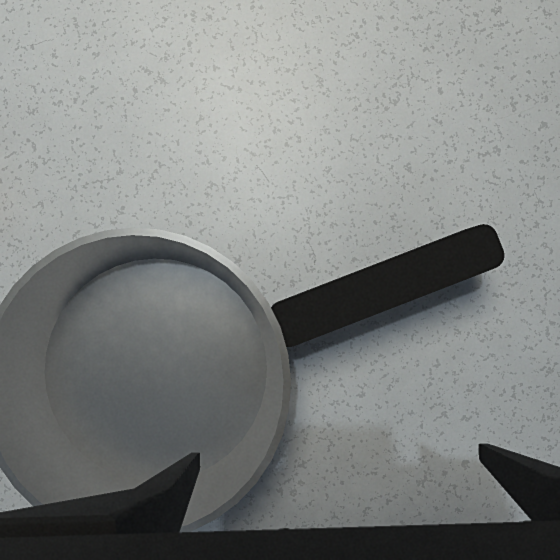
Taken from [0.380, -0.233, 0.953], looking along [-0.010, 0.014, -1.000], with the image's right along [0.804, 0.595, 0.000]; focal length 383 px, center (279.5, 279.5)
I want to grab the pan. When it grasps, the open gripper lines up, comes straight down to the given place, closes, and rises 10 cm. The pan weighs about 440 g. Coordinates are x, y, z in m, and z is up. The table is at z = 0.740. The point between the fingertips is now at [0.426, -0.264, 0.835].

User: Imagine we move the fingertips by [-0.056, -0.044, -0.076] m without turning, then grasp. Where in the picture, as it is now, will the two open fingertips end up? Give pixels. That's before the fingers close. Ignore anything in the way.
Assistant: [90, 395] and [259, 390]

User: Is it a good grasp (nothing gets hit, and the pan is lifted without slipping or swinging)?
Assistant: No
